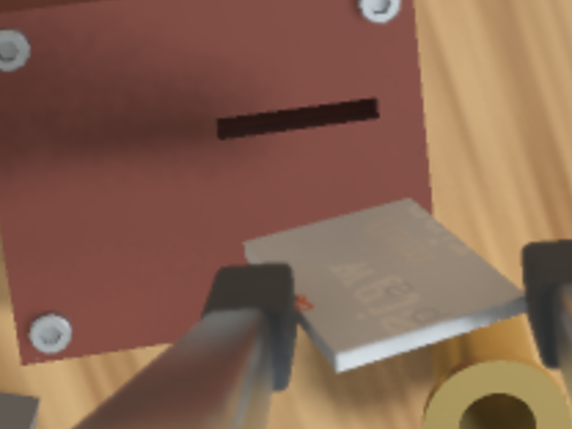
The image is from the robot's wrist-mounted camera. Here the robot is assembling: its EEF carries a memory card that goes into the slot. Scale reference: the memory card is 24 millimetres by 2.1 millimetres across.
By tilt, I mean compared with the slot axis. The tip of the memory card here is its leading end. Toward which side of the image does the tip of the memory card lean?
Left

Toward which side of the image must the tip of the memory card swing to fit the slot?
Right

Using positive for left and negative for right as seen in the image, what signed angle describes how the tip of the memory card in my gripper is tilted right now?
17°

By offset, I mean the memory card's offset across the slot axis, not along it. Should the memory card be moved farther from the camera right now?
No

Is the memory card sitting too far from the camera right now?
Yes

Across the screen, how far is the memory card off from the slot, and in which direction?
1.6 mm to the right

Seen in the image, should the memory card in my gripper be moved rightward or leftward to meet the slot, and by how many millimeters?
Leftward, 1.6 mm

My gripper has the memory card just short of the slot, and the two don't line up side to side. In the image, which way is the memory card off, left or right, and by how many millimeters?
Right, 1.6 mm
